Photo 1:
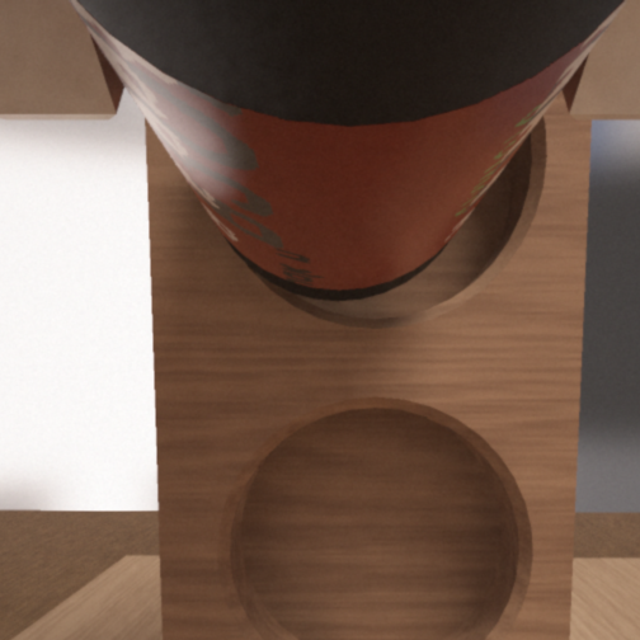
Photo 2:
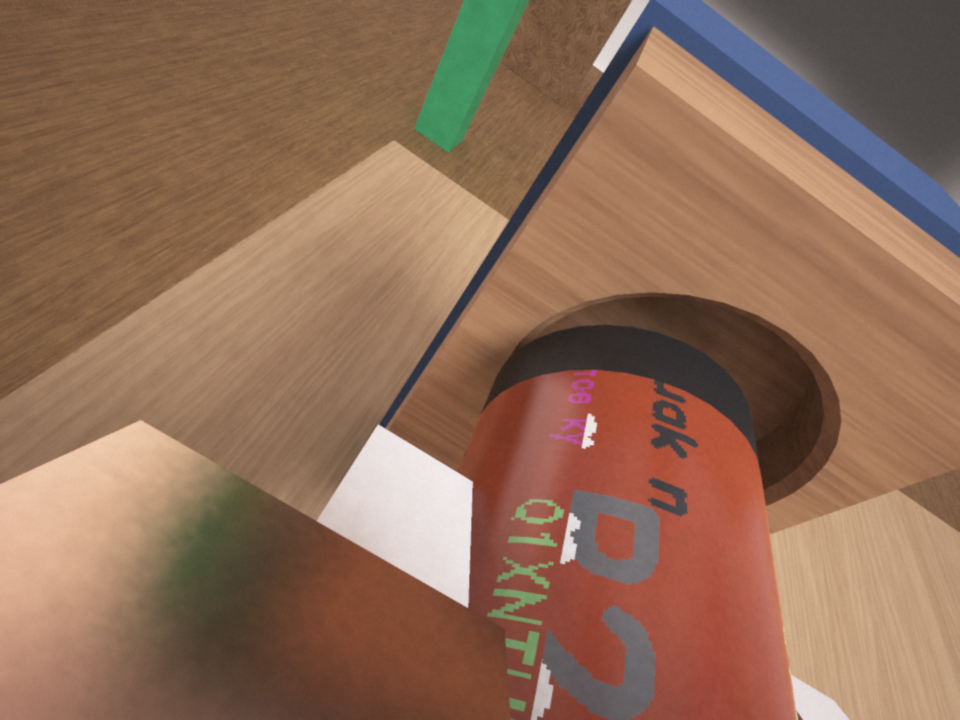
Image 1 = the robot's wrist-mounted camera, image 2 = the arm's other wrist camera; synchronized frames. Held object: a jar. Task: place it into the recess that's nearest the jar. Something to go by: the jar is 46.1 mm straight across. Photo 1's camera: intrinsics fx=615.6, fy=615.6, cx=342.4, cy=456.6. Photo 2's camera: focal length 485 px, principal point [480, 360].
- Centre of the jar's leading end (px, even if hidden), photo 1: [337, 166]
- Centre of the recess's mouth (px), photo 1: [377, 156]
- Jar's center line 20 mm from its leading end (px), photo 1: [339, 111]
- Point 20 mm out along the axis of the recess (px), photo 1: [385, 103]
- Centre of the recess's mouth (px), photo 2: [649, 425]
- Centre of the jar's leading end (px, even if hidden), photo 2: [611, 418]
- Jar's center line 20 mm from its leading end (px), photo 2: [598, 509]
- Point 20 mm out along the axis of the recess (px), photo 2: [640, 517]
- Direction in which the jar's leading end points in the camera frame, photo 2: [0.29, -0.63, 0.72]
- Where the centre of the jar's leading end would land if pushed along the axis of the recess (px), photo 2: [612, 412]
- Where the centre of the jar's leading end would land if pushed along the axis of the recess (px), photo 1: [338, 169]
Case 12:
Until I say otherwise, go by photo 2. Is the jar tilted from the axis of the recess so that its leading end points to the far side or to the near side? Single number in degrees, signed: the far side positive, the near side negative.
0
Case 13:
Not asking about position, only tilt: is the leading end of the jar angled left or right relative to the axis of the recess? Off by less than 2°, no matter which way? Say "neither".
neither
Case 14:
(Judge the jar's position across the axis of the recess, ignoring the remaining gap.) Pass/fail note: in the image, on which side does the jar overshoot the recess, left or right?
Left
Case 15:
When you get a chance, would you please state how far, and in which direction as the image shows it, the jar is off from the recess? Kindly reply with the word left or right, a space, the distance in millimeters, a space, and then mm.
left 6.9 mm
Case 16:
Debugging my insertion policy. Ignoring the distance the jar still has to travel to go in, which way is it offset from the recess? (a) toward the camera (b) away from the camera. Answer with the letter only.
a
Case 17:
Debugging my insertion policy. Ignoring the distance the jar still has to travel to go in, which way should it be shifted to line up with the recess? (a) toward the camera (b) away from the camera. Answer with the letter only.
b
